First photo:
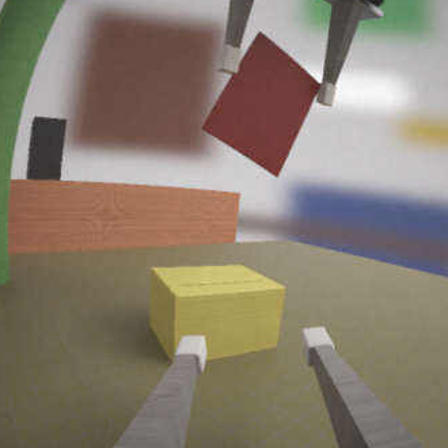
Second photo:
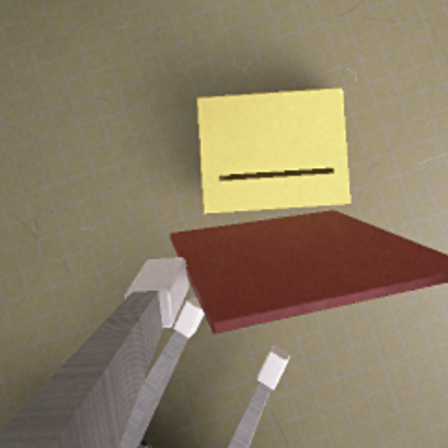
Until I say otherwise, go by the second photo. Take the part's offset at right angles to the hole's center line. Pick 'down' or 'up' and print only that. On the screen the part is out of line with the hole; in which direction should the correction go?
up
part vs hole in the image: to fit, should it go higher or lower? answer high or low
high
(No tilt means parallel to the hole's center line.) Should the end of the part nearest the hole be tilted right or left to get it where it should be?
right
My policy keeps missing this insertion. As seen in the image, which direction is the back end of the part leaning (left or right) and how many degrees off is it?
Right, 22 degrees
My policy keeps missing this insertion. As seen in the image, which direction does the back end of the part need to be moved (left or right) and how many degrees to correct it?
Left, 22 degrees
